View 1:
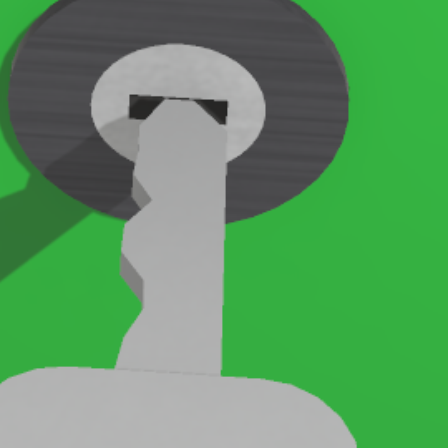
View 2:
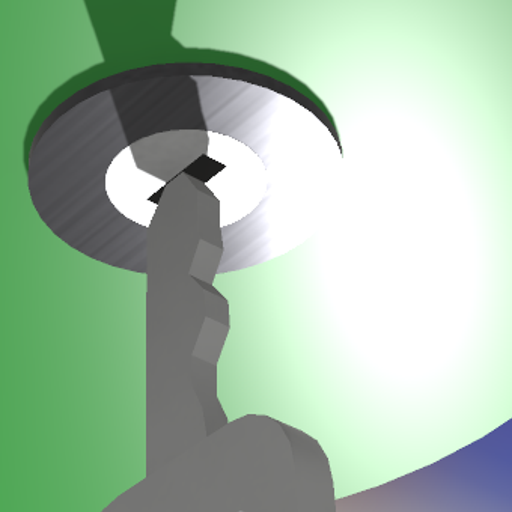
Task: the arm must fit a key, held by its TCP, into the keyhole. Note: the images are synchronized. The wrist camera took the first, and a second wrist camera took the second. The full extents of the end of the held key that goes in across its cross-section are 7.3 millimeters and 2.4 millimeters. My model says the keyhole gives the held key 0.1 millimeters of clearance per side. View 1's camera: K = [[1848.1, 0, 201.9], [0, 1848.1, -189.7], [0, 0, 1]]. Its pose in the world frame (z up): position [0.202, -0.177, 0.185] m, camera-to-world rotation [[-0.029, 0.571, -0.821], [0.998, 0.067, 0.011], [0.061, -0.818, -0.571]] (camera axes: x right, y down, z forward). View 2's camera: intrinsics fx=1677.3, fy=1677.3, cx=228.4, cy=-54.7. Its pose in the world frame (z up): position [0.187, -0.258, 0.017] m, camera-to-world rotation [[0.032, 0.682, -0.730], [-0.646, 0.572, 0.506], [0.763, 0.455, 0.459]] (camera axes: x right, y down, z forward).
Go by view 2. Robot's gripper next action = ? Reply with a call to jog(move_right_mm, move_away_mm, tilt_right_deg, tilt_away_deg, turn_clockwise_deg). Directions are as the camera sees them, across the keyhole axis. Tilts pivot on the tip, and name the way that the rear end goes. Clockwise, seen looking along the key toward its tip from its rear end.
jog(0.1, 0.0, 0, 0, 0)
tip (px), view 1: (179, 111)
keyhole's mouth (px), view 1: (178, 109)
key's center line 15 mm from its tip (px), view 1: (170, 263)
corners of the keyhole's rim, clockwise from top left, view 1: (129, 93), (228, 100), (226, 125), (128, 118)
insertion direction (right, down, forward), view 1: [0.03, -0.57, 0.82]
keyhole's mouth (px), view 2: (186, 182)
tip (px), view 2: (185, 184)
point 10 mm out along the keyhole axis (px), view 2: (188, 283)
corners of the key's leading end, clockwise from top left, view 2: (165, 185), (182, 171), (205, 183), (188, 196)
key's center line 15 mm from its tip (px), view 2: (188, 340)
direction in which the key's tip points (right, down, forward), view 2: [-0.03, -0.68, 0.73]
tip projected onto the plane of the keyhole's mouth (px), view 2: (185, 182)
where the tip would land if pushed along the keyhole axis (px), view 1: (179, 109)
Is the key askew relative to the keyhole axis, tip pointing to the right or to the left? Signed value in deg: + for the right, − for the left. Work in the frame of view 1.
0
